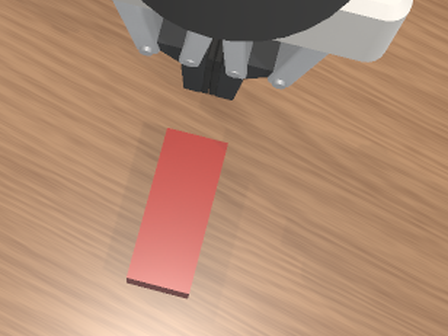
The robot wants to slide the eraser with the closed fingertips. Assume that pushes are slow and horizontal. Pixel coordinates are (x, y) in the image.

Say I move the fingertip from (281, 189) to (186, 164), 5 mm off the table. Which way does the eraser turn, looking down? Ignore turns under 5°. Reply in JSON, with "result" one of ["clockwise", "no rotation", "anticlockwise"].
{"result": "anticlockwise"}
